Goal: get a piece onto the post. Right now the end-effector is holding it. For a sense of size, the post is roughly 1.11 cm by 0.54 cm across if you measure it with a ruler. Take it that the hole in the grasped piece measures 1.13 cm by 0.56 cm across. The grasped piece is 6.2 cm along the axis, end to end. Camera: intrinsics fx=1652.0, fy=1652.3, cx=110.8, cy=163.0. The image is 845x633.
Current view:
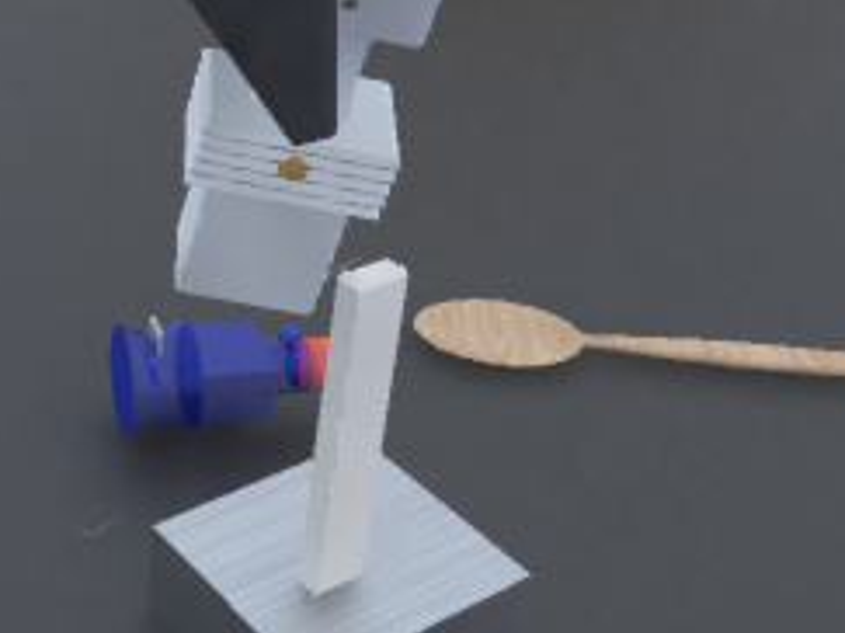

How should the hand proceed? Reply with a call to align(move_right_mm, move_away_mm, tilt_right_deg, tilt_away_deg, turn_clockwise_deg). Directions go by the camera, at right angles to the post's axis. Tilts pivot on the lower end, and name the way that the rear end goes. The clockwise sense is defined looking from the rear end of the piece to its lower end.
align(20.7, 17.1, -10, 10, -36)
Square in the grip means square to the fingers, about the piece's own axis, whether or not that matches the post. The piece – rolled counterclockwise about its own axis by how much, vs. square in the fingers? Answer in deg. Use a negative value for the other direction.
1
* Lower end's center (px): (243, 269)
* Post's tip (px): (374, 268)
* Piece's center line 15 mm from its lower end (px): (267, 198)
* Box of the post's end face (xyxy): [341, 254, 406, 283]
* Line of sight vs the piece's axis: 49 deg
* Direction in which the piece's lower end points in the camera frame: [-0.19, 0.75, 0.63]
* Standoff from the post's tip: 7 mm
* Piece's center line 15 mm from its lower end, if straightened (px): (251, 185)
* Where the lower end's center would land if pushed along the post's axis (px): (239, 308)
